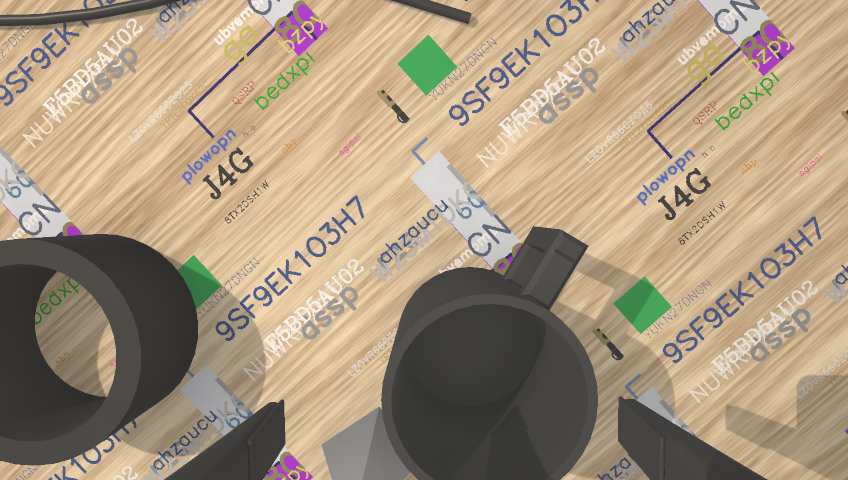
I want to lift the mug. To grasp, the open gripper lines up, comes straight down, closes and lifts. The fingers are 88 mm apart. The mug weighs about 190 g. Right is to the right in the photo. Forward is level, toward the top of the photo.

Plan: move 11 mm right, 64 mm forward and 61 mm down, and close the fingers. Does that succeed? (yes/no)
no
